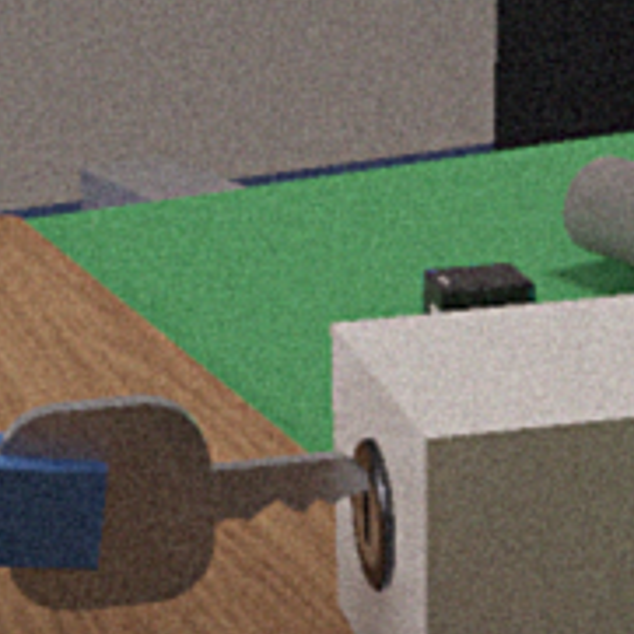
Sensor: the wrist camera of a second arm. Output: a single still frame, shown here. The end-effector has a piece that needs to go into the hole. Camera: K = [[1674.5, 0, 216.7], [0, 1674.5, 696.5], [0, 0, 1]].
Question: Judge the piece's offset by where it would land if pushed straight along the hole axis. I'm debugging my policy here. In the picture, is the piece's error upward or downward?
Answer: Upward
